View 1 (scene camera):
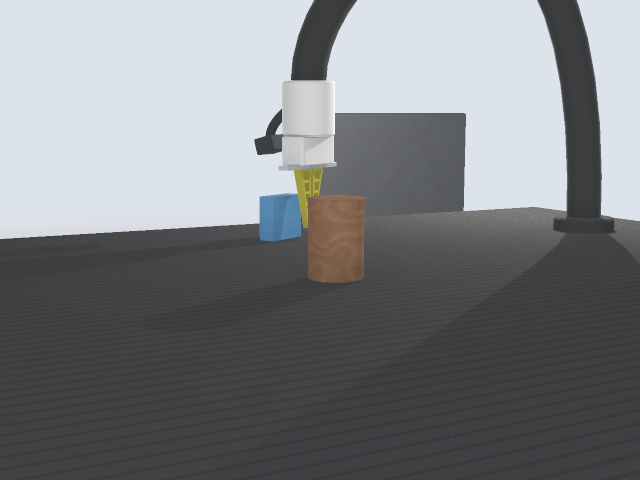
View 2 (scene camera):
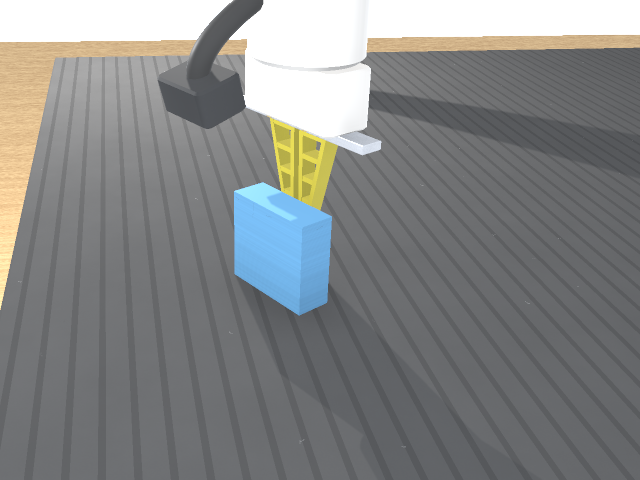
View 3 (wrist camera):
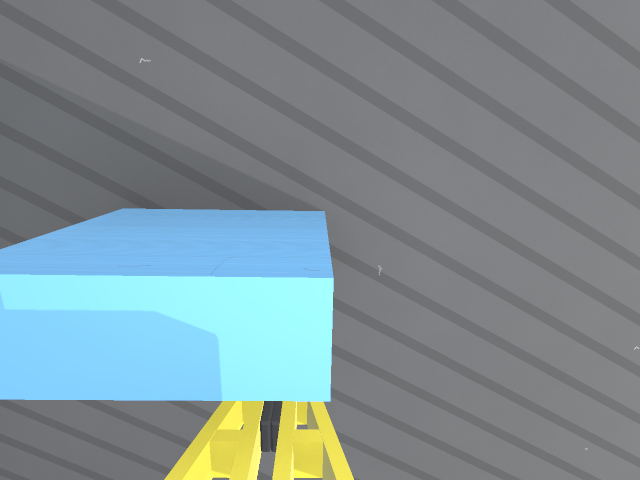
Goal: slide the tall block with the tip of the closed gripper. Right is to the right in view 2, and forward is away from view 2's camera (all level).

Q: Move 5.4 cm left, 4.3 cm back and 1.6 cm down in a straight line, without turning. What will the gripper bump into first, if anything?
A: The tall block
